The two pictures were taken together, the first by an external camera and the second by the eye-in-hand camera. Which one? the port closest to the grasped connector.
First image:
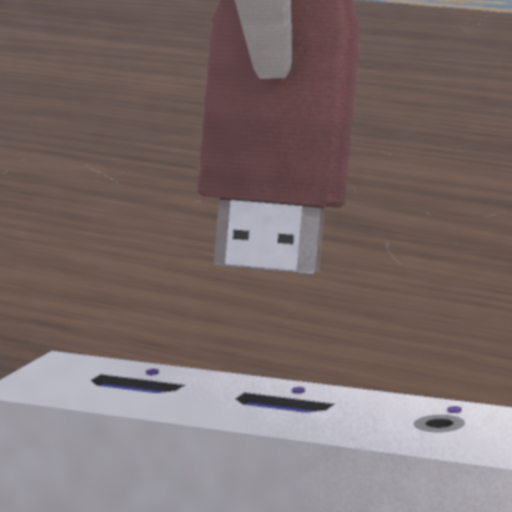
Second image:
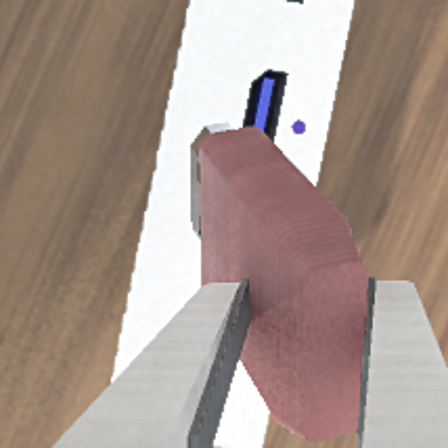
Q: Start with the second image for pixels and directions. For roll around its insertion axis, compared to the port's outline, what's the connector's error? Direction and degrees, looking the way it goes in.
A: Counterclockwise 13°
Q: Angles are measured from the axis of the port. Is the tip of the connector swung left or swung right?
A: It's swung left.
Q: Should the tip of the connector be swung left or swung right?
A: It should be swung right.
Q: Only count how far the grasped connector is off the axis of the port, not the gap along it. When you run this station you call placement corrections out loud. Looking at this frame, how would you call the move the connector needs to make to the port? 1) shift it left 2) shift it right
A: 2
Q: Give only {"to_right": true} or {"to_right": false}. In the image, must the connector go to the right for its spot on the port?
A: {"to_right": true}
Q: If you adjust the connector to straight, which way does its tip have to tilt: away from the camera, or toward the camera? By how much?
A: Away from the camera, 4 degrees
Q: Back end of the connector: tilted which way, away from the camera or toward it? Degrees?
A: Away from the camera, 4°
